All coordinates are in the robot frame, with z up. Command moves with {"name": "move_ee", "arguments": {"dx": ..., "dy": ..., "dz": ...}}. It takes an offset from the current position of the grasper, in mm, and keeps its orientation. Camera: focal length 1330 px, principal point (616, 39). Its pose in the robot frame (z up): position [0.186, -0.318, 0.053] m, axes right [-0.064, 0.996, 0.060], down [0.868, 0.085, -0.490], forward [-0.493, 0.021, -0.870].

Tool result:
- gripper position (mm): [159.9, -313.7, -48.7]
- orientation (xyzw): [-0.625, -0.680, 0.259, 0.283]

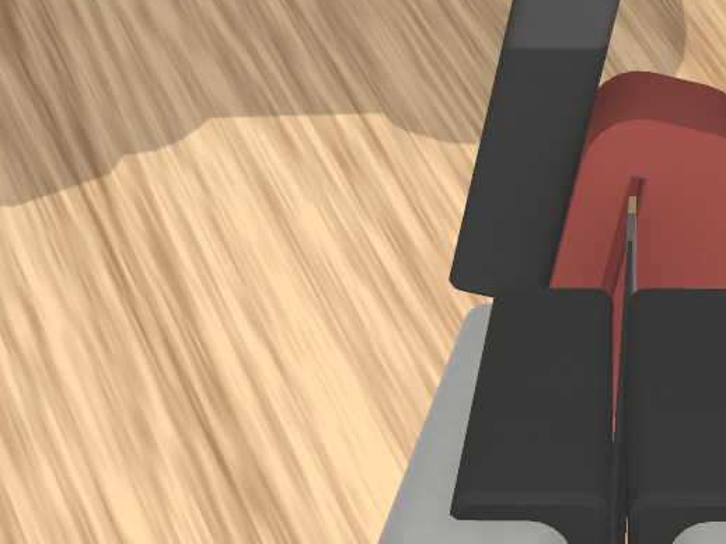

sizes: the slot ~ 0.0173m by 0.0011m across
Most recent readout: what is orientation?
[-0.625, -0.680, 0.259, 0.283]
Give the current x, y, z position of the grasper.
[159.9, -313.7, -48.7]
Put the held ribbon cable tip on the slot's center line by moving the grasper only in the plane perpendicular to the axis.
{"name": "move_ee", "arguments": {"dx": -1.0, "dy": -1.7, "dz": 1.0}}
